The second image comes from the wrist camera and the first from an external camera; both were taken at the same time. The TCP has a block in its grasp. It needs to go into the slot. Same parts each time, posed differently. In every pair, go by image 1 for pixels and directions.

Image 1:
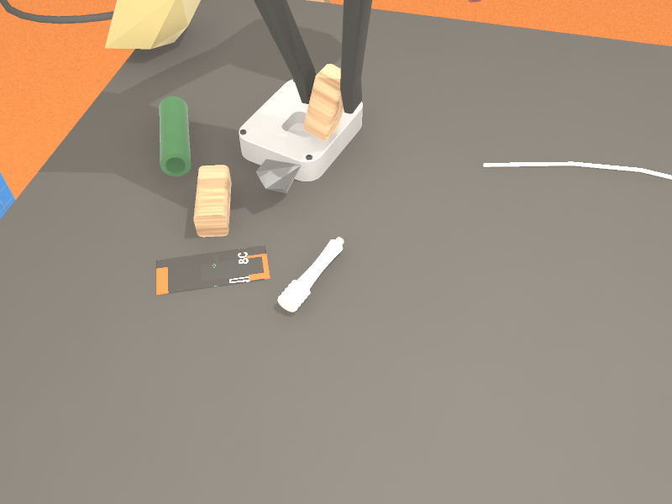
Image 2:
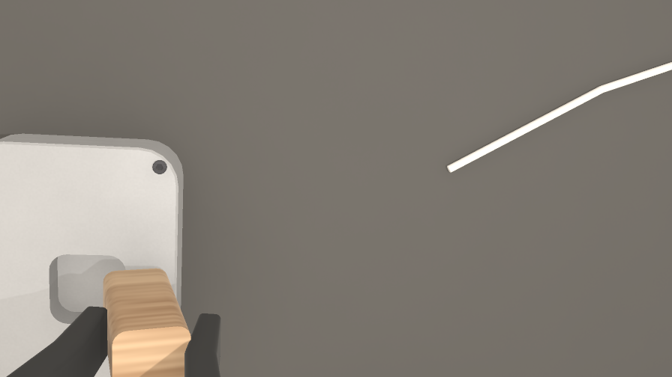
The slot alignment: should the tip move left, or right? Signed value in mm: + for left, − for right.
12
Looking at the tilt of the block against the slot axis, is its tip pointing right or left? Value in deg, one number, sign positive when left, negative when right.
12
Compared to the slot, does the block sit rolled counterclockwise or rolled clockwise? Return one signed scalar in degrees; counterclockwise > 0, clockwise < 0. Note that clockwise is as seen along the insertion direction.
0
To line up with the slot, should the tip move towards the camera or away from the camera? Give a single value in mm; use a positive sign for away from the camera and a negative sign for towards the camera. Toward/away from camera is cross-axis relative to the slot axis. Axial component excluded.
9
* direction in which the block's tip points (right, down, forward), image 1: [-0.21, 0.52, 0.83]
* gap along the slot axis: 4 mm

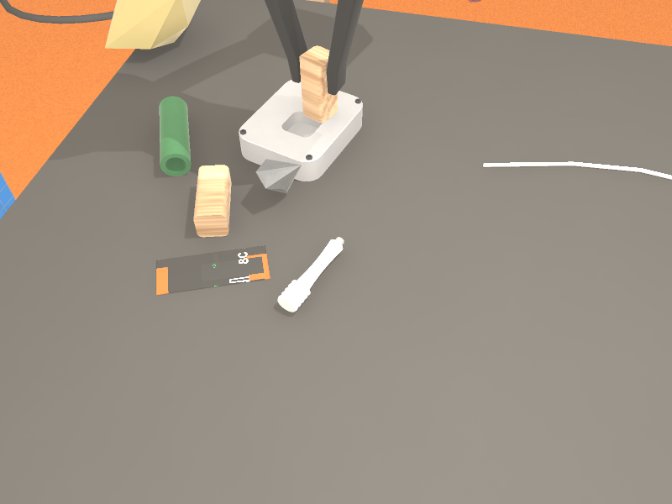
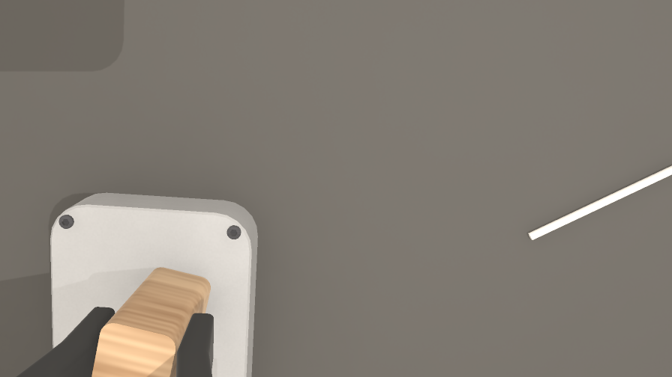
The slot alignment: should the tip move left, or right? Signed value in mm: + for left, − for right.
13
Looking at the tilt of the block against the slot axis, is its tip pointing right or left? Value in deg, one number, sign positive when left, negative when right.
-1
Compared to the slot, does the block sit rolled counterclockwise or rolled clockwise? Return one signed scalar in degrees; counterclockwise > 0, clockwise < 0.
-10
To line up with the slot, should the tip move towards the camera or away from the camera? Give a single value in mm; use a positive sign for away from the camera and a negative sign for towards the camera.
-12
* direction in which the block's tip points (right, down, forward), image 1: [0.02, 0.65, 0.76]
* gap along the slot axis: 0 mm

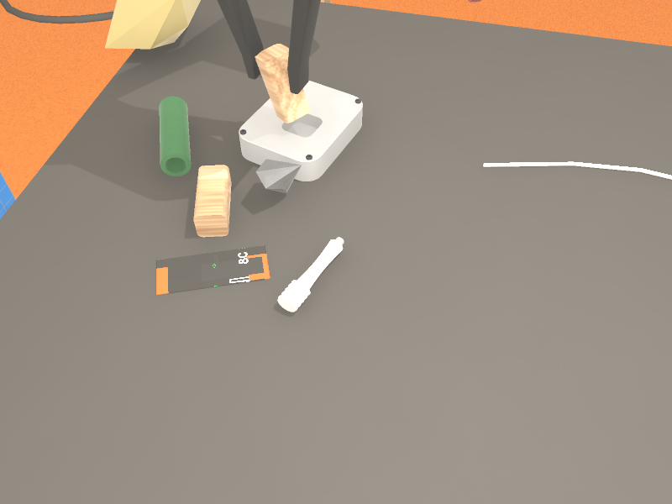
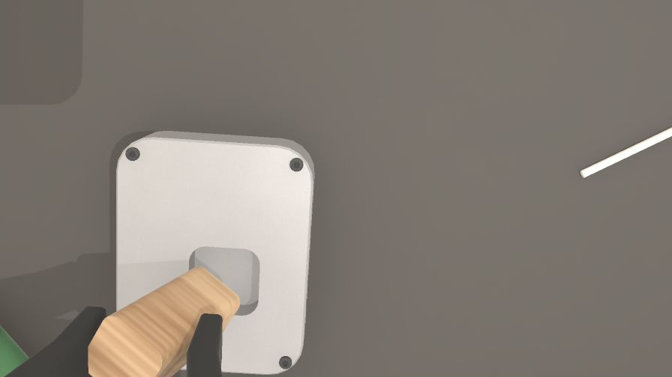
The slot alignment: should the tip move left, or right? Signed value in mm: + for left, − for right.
-5
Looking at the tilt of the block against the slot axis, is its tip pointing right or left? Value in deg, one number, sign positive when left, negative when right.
-15
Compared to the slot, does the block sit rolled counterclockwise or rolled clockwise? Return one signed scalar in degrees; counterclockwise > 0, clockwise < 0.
-30
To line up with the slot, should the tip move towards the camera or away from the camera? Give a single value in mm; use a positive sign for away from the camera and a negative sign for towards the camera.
1
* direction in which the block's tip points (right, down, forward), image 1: [0.27, 0.72, 0.64]
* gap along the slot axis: 10 mm

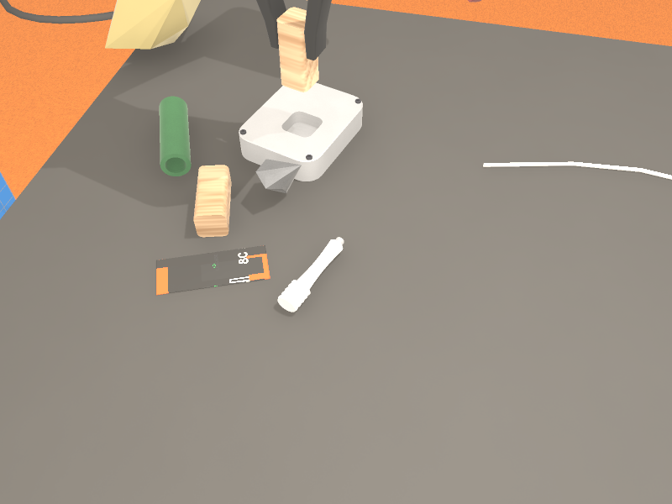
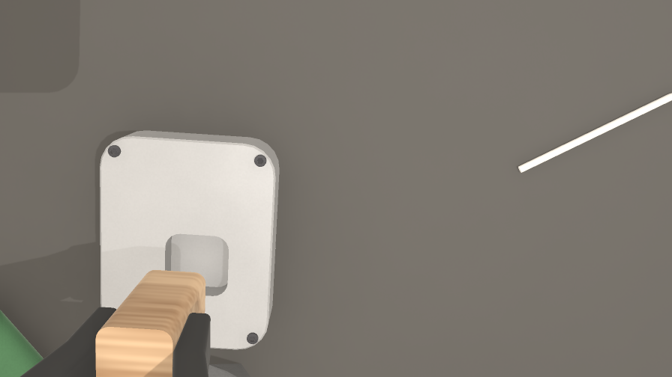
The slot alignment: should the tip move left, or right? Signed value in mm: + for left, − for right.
0
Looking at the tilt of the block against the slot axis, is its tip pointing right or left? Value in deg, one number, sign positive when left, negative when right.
0
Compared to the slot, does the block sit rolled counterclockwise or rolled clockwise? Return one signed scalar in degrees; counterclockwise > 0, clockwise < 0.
0
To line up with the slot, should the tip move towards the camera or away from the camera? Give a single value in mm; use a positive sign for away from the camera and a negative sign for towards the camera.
0
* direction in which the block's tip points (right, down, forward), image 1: [0.00, 0.64, 0.77]
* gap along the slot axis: 34 mm

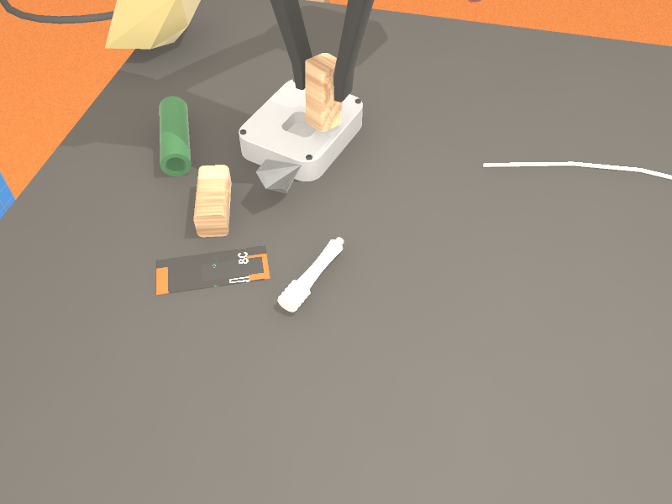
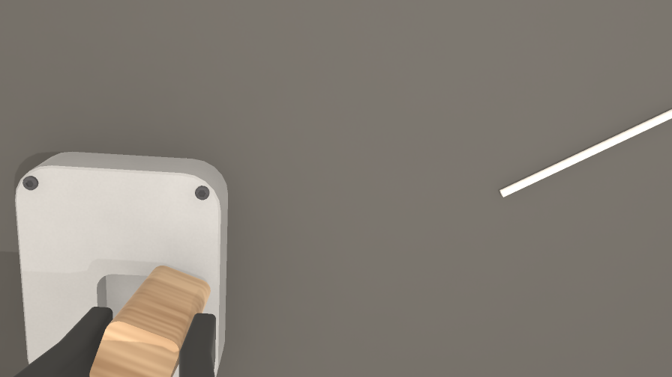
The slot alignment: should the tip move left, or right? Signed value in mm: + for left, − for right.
14
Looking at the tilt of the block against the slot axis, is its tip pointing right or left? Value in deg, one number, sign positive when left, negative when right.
1
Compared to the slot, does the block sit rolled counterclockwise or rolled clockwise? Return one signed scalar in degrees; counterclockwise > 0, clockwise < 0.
-19
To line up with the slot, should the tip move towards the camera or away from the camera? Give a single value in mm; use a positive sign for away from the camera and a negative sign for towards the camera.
3
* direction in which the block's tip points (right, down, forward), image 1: [-0.02, 0.71, 0.71]
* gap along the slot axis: 4 mm
